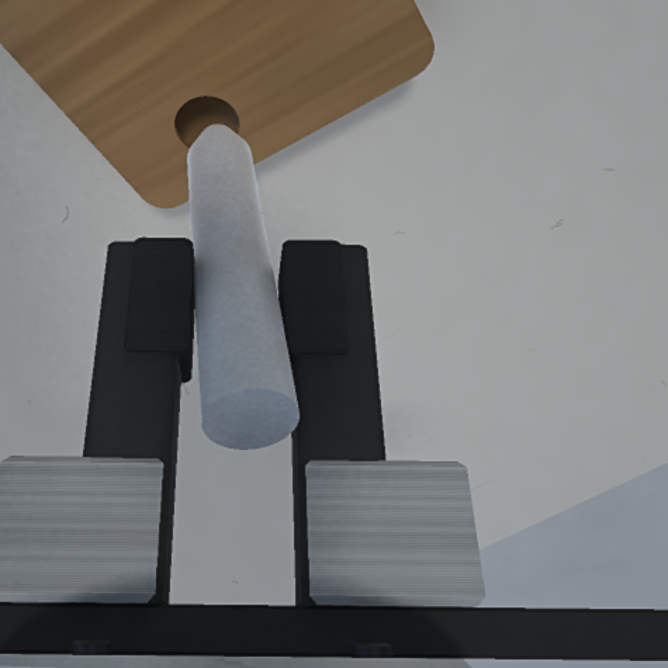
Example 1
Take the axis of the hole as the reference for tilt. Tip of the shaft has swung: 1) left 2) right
1
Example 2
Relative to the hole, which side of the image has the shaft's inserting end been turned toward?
Left
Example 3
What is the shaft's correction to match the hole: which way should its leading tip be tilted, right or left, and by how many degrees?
Right, 4 degrees
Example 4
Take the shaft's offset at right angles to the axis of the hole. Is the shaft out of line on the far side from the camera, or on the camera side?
On the camera side, 4.9 mm.
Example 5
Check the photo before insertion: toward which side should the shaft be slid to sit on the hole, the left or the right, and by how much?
The left, 2.5 mm
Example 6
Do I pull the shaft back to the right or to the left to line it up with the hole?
left
